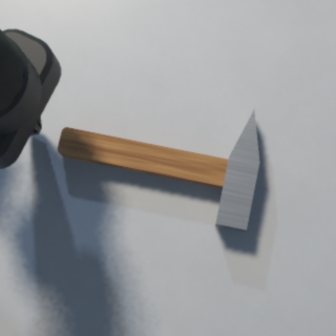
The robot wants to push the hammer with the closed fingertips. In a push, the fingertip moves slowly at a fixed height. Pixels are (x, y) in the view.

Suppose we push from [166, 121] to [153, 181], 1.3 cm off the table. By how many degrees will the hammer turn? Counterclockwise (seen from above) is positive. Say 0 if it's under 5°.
27
